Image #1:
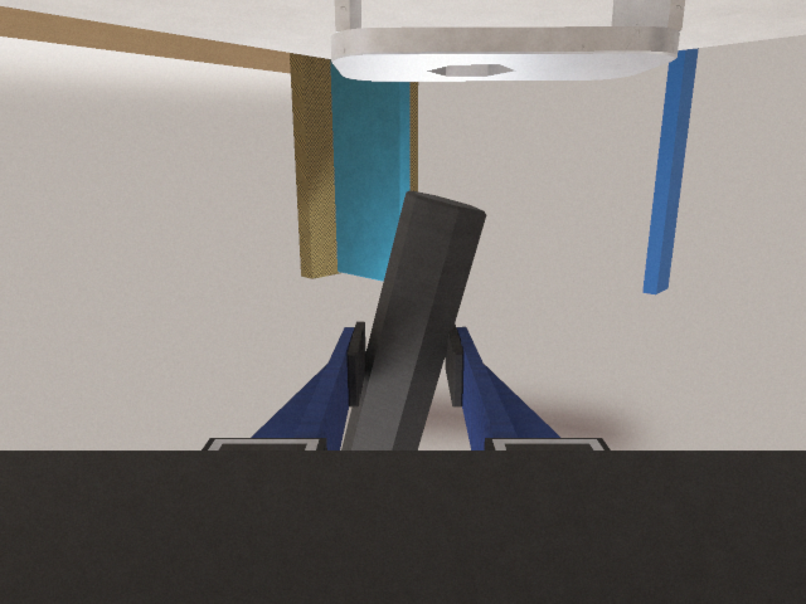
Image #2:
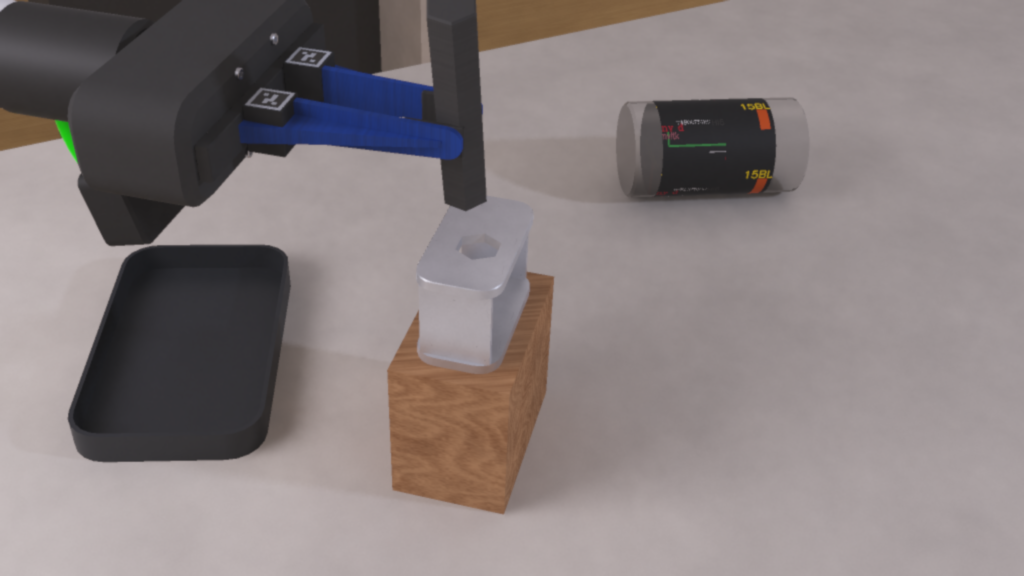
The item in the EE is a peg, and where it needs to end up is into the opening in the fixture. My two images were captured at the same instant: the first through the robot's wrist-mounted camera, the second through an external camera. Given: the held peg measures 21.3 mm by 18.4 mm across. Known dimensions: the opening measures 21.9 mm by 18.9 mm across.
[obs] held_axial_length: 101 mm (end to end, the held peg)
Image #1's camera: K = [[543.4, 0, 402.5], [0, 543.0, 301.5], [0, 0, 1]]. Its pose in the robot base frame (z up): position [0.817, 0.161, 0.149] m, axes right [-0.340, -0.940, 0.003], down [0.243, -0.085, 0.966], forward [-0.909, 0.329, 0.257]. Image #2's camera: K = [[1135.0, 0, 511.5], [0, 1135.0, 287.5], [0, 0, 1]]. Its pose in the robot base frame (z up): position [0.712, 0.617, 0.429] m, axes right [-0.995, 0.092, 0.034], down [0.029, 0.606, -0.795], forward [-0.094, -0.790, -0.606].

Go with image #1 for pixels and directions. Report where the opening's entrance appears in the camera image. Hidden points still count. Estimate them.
(471, 70)
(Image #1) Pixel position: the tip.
(446, 200)
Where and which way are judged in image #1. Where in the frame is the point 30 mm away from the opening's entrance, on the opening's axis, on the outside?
(467, 196)
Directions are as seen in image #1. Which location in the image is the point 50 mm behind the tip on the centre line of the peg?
(397, 381)
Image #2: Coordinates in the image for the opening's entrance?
(478, 246)
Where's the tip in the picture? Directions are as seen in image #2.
(465, 194)
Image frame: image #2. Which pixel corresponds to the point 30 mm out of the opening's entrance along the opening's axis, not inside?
(479, 190)
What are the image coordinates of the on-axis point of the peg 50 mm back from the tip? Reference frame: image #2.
(459, 109)
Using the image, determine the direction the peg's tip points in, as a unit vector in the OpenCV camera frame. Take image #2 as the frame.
[0.02, 0.62, 0.78]
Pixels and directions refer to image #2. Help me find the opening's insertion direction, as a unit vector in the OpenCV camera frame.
[-0.03, 0.79, 0.61]
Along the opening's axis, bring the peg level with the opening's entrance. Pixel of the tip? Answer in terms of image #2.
(464, 251)
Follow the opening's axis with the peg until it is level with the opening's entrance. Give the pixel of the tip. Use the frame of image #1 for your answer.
(448, 67)
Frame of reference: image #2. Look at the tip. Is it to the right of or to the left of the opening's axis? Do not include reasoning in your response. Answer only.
Left
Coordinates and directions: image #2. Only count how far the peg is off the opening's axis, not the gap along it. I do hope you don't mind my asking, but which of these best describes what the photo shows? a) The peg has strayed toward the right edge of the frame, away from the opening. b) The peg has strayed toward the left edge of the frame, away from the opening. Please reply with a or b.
b
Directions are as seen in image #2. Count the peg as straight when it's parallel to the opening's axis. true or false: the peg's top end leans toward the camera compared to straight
true
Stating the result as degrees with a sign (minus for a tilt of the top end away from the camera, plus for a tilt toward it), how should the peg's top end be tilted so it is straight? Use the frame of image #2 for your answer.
-14.0°
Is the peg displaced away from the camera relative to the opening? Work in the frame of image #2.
No
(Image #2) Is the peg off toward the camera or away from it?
toward
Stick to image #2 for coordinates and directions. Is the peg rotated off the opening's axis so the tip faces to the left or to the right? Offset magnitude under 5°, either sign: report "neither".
neither
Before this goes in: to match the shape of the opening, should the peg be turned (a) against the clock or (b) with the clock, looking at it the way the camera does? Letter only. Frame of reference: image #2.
b
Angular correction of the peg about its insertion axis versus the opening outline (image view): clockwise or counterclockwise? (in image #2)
clockwise
